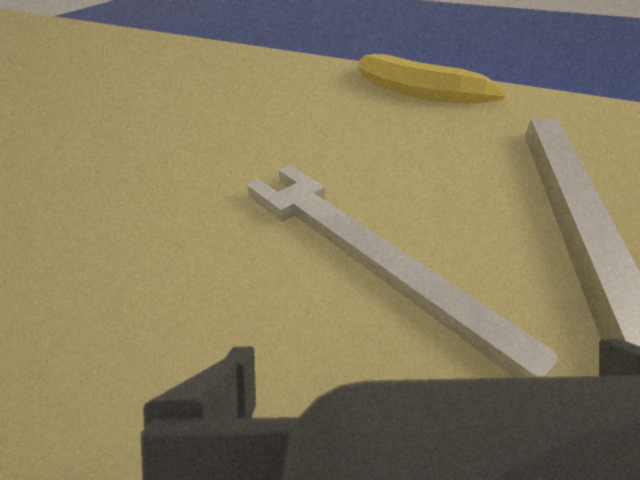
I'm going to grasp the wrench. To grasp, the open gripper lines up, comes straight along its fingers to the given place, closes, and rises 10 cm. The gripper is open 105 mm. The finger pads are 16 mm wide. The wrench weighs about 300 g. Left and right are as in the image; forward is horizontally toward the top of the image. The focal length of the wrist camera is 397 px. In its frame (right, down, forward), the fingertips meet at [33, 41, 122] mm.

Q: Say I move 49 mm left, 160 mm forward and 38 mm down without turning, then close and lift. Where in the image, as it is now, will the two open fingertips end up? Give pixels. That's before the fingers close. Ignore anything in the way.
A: [219, 185] and [375, 181]

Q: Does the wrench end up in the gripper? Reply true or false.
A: false

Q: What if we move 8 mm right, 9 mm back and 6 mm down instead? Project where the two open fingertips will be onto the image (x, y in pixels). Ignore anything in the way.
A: [281, 413] and [631, 407]

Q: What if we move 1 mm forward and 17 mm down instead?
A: [262, 398] and [573, 392]
